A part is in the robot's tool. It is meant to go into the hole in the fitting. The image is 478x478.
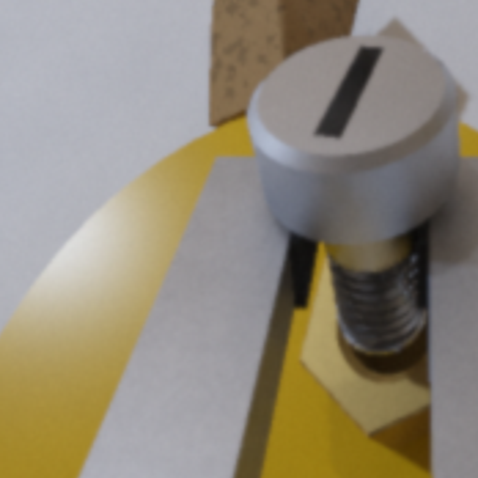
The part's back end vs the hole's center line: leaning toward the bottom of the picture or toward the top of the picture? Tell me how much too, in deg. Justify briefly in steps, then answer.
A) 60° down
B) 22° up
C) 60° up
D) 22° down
Tip at x=383, y=313
30 mm back along its center line: x=358, y=137
If it were straight, that would be at x=309, y=232
The difference has a component of 101.0 px toward the top of the picture
At about 9.17 px/mm, that's 101.0 / 9.17 = 11.0 mm
Its back end leans asin(11.0 / 30) = 22° that way, so its tip points toward the bottom of the picture
So: B
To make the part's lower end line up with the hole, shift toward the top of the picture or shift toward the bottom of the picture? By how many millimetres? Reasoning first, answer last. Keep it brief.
Tip at x=383, y=313, hole at x=389, y=318
Gap along the axis ≈ 3.8 mm
Pushed straight in, it lands at x=389, y=320
Its miss has a component of 2.4 px toward the bottom of the picture
Scale that way ≈ 8.17 px/mm
Offset = 2.4 / 8.17 = 0.3 mm
So: up, 0.3 mm
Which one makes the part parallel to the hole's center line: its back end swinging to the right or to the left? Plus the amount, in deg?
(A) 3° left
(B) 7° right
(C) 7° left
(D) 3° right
C
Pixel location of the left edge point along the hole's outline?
x=344, y=320
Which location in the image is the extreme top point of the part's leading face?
x=386, y=275
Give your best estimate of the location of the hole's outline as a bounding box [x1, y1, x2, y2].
[344, 268, 434, 372]
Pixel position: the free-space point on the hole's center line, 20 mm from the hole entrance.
x=347, y=272
